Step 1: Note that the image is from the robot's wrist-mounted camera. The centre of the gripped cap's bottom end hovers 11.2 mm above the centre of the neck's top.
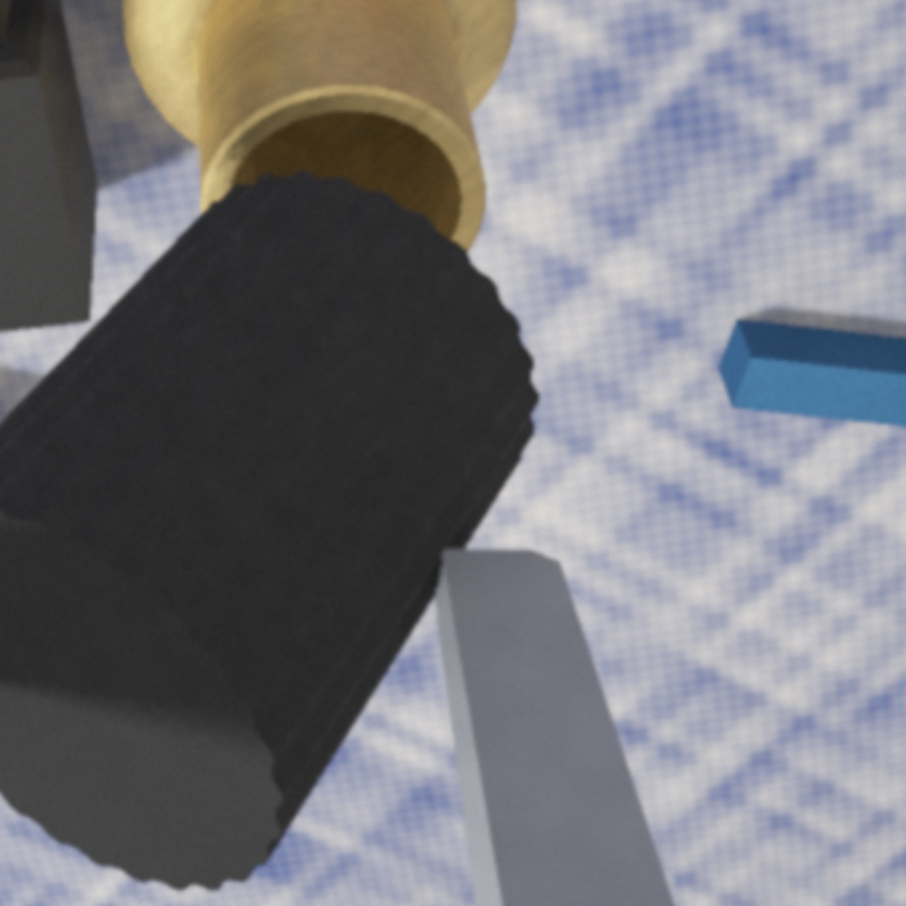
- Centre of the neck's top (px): (344, 208)
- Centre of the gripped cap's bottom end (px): (353, 341)
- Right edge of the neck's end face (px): (487, 192)
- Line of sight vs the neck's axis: 37°
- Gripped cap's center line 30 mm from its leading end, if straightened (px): (401, 745)
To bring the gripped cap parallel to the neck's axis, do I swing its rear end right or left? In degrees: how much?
Right, 31°
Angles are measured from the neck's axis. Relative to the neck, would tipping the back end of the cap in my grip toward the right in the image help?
Yes
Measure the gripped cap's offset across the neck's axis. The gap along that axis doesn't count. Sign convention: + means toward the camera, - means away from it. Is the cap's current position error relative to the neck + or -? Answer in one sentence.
The error is -.
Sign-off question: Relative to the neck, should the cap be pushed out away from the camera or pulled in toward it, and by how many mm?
In toward the camera, 2 mm
